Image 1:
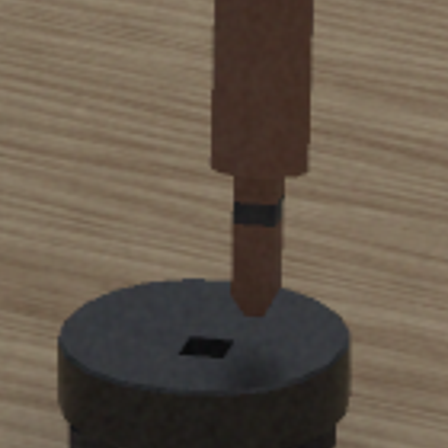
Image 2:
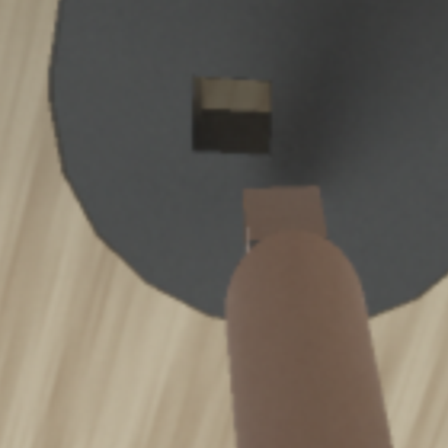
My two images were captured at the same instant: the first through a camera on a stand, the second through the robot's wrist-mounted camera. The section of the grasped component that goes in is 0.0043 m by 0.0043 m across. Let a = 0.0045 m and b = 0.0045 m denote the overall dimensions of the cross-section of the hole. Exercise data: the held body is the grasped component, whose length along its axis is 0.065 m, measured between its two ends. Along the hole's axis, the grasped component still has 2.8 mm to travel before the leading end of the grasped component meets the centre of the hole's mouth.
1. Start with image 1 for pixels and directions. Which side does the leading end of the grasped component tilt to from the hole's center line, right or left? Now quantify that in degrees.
1° left

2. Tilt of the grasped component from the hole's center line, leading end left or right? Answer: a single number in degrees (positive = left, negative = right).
1

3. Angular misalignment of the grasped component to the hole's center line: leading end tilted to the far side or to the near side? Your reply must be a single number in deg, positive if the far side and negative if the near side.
-6

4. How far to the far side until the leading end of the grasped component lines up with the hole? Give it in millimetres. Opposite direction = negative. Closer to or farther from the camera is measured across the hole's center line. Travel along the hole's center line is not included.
-1.9
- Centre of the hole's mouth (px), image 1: [206, 347]
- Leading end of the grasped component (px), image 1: [255, 314]
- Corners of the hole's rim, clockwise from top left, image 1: [190, 335], [234, 340], [222, 358], [178, 354]
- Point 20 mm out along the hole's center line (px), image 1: [206, 163]
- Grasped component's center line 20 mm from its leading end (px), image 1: [260, 123]
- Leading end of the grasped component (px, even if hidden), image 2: [279, 206]
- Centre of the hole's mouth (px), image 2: [231, 117]
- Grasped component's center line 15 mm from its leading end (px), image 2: [295, 313]
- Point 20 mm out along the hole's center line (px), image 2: [203, 254]
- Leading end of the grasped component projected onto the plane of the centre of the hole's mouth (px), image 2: [282, 188]
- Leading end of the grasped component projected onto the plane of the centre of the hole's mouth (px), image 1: [255, 339]
